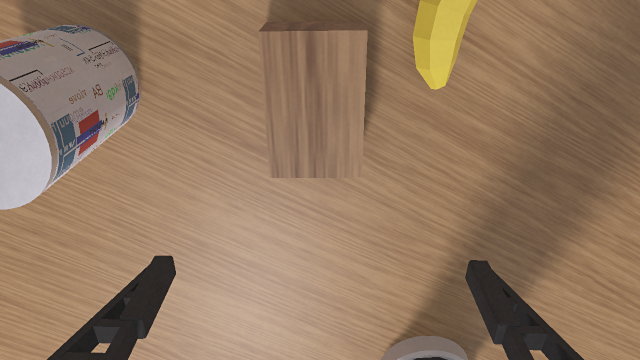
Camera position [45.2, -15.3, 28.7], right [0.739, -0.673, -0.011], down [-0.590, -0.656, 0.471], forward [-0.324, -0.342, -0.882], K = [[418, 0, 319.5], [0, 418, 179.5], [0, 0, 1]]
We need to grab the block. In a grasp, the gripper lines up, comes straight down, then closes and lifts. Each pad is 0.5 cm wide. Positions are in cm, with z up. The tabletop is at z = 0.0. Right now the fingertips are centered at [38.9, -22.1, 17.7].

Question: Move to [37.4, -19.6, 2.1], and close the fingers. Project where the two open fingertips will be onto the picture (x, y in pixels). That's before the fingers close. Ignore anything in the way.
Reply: [205, 101] and [354, 103]

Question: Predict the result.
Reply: A finger hits the block on the way in.

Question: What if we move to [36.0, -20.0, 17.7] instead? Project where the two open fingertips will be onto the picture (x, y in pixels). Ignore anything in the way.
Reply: [72, 274] and [358, 278]

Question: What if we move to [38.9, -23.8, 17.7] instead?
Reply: [213, 292] and [493, 297]

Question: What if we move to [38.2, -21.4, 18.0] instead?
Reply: [140, 271] and [438, 275]

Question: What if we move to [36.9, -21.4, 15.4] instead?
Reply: [148, 243] and [396, 246]

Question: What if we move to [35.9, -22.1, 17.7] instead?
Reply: [122, 308] and [394, 313]

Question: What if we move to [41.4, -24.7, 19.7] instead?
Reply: [277, 317] and [606, 322]

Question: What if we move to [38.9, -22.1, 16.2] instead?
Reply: [187, 238] and [454, 242]

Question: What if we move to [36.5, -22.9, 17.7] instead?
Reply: [152, 313] and [422, 317]
